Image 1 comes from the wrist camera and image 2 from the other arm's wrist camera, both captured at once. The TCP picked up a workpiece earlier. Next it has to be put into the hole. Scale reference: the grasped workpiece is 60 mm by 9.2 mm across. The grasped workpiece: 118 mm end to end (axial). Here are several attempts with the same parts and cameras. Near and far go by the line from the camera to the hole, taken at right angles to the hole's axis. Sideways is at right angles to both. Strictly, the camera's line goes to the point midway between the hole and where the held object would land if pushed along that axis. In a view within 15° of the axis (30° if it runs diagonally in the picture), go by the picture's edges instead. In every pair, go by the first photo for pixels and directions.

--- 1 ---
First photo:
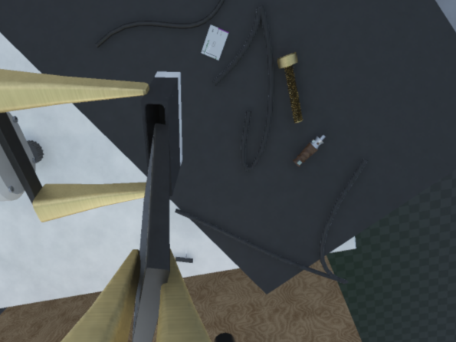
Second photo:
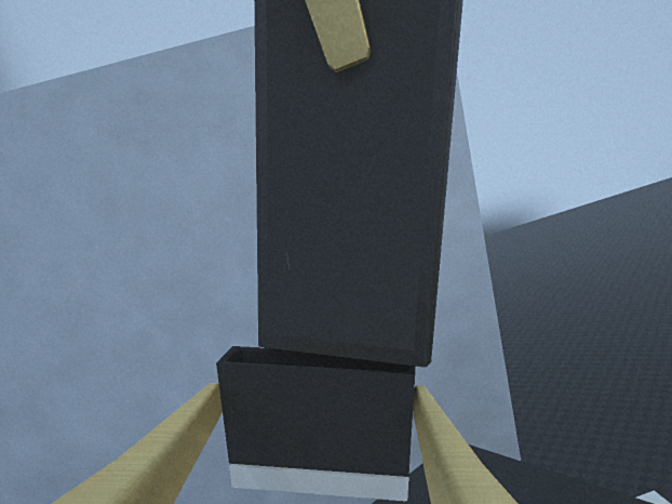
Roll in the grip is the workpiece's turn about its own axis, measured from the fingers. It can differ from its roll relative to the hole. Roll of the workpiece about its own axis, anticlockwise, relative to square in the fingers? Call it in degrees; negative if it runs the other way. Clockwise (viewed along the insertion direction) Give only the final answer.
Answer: -12.3
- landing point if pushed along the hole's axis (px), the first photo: (156, 164)

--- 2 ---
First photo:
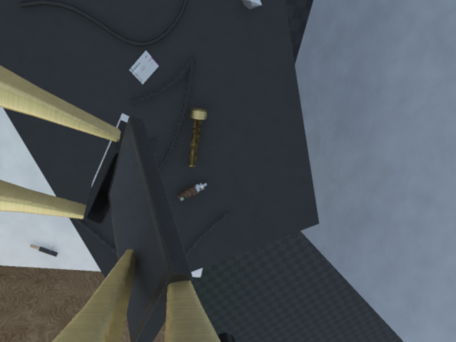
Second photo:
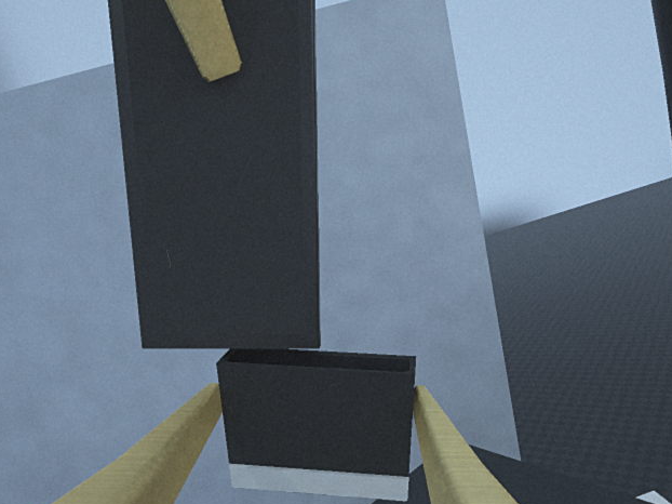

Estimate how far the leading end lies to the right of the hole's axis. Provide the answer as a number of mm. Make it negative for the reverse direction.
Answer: 6.4

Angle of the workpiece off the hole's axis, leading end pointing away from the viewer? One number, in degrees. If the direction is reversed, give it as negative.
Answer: -0.8

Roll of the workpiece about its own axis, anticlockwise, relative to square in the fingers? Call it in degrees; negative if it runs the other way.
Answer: -22.2
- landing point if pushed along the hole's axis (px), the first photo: (124, 157)

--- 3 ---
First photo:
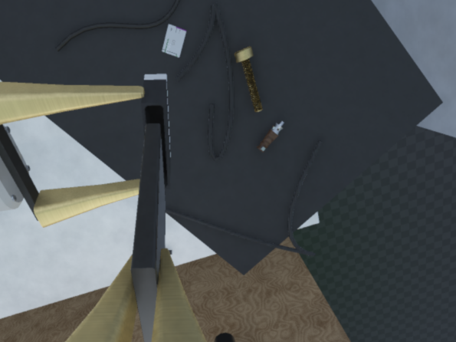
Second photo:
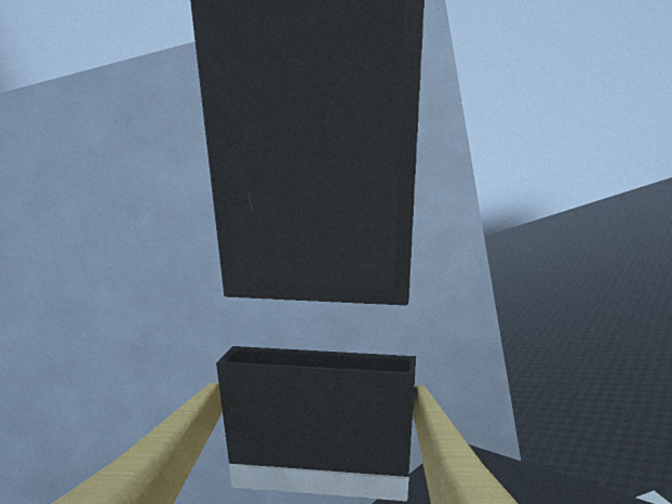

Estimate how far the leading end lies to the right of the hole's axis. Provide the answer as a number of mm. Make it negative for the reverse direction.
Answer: 0.0

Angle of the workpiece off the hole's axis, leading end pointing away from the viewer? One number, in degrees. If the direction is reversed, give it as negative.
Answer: 0.0

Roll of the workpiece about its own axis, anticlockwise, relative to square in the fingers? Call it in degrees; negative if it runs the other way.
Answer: 0.0
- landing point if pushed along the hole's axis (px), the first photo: (157, 150)

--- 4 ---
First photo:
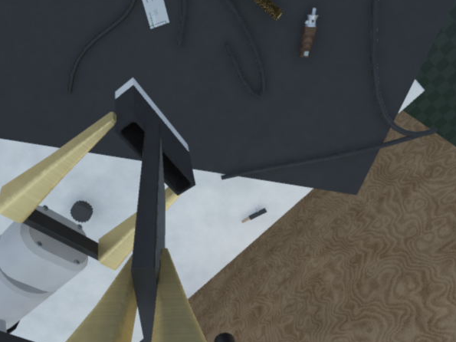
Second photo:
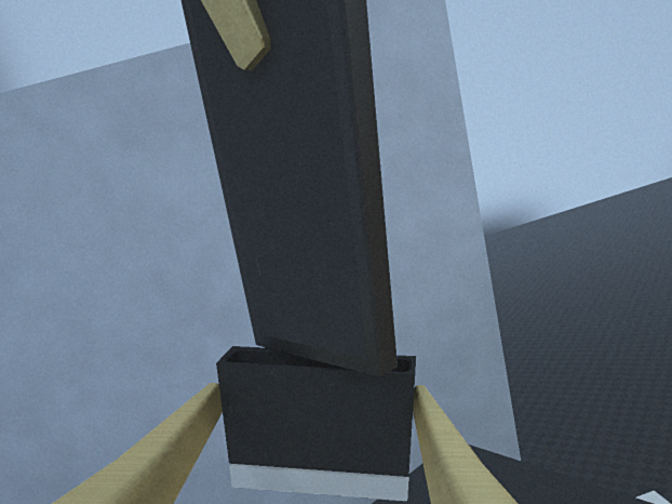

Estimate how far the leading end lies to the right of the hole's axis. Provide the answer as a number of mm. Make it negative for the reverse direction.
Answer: -1.9

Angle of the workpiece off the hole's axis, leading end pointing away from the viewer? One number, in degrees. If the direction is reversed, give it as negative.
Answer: 5.1

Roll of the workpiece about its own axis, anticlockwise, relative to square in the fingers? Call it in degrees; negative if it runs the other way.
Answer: 0.0
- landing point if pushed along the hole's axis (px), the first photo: (156, 164)
